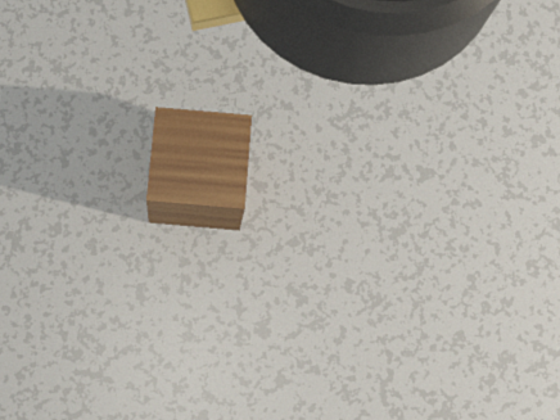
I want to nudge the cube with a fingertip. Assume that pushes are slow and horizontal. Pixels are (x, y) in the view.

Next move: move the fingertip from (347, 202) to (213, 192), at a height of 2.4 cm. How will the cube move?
It slides, and turns clockwise by about 30° (seen from above).
